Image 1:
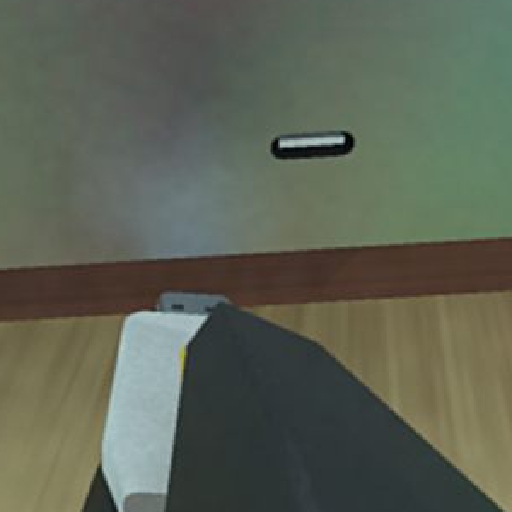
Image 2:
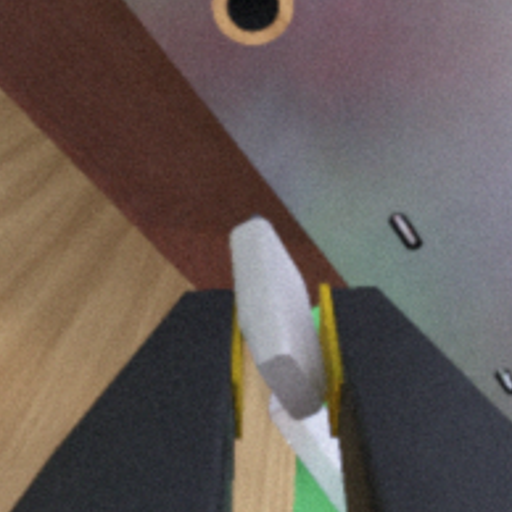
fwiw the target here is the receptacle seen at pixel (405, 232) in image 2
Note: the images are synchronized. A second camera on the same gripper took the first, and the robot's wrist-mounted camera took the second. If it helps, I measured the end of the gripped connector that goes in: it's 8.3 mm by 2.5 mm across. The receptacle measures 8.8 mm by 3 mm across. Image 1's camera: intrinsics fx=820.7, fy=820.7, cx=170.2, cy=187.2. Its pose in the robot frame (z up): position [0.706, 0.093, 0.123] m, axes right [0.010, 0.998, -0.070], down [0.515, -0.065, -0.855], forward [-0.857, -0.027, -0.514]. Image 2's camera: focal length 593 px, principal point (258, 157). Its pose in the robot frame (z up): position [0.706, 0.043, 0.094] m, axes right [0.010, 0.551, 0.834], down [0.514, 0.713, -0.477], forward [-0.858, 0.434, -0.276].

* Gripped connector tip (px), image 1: (194, 302)
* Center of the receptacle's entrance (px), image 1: (312, 145)
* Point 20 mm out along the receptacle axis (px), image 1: (351, 260)
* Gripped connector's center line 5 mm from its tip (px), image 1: (193, 326)
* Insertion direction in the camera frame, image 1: [-0.01, -0.51, 0.86]
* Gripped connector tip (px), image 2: (262, 233)
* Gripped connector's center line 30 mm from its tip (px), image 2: (289, 377)
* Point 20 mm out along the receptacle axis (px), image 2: (440, 327)
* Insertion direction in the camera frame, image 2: [-0.01, -0.51, 0.86]
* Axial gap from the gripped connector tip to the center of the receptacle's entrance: 0.001 m
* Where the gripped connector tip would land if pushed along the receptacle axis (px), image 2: (262, 228)
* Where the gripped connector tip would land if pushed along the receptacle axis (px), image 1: (193, 295)
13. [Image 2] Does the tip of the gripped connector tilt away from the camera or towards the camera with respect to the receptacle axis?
Away
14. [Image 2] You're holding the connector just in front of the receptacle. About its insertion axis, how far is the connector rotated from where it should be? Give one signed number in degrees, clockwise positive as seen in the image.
+7°
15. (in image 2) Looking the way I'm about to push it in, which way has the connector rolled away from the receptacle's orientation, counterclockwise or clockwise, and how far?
Clockwise, 7°.
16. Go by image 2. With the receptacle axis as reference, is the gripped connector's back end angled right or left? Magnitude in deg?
Right, 6°
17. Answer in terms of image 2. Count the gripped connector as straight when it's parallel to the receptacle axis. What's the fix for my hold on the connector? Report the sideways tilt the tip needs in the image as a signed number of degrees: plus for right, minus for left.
6°
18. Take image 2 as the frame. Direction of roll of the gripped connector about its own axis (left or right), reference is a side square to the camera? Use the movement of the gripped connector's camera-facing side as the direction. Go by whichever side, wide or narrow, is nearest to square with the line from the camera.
Left
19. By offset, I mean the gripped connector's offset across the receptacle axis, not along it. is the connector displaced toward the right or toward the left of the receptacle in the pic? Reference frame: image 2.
toward the left
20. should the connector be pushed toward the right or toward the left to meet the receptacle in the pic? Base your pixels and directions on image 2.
toward the right
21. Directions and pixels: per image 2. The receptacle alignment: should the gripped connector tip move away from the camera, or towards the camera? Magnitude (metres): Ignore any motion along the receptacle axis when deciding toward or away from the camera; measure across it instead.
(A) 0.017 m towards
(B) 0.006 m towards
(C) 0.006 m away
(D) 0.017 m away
C
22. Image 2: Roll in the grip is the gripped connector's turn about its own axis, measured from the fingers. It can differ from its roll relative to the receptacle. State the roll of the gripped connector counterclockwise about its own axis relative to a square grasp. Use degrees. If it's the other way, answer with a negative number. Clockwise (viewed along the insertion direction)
26
